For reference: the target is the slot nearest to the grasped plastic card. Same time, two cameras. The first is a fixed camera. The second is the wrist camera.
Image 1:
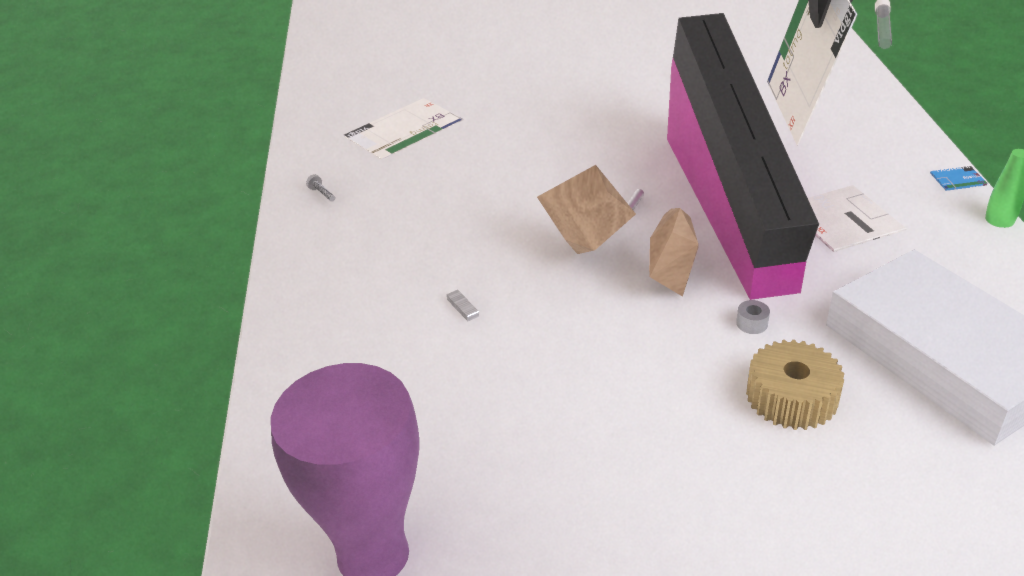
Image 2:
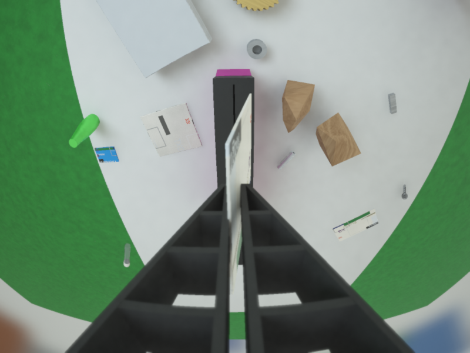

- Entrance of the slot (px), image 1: (775, 187)
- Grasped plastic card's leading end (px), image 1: (782, 112)
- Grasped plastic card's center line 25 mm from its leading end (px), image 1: (796, 77)
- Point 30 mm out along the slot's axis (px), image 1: (785, 152)
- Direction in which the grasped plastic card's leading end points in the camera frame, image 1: [-0.11, 0.63, 0.77]
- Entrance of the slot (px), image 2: (234, 116)
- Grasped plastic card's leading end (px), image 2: (250, 139)
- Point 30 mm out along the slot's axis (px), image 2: (234, 125)
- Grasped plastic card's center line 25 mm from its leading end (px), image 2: (247, 155)
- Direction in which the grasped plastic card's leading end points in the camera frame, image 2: [0.12, -0.45, 0.88]
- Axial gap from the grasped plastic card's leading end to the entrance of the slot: 0.064 m
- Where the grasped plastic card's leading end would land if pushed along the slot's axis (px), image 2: (245, 115)
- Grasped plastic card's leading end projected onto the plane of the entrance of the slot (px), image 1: (761, 190)
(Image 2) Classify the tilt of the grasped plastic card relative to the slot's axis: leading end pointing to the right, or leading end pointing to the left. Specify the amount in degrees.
7 degrees right
